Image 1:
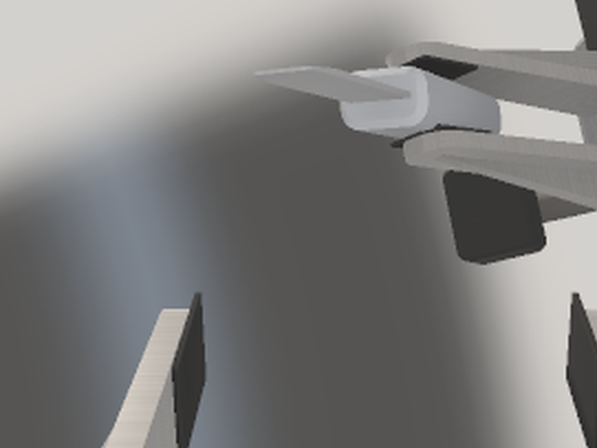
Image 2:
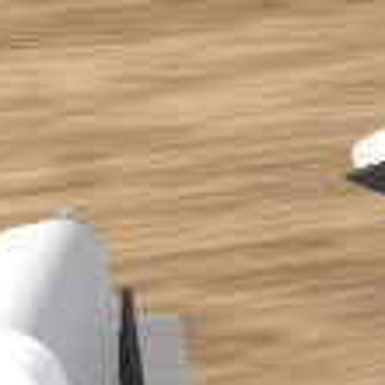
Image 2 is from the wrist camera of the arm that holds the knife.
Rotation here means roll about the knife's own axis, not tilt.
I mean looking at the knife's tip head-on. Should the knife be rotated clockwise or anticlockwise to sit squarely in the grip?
anticlockwise
